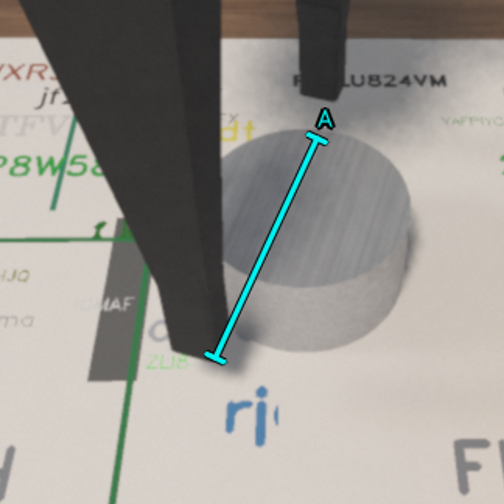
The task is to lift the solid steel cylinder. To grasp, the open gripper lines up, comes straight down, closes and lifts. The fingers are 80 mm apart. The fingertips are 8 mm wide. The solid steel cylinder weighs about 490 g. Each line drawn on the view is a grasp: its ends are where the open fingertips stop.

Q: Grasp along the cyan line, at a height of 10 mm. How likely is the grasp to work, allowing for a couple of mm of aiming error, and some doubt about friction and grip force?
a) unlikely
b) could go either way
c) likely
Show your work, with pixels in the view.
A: Open fingertips: [215, 358] and [317, 138]
Way in: clear.
The fingers overlap it by 18 mm from their tips.
Width at the pads: 52 mm
Once gripped, the pads press on it about 10° from head-on.
Weight: about 490 g
Center of mass: [305, 237], 10 mm horizontally from the middle of where it's gripped
The pads can hold that.
Answer: c
